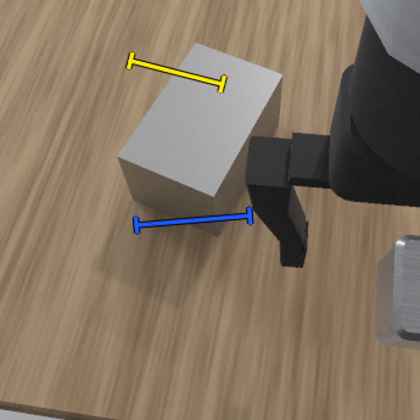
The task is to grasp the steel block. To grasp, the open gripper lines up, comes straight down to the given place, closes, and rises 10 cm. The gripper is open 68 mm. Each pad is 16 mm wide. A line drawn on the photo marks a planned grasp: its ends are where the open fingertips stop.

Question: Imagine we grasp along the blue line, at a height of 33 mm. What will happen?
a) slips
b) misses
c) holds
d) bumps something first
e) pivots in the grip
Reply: a
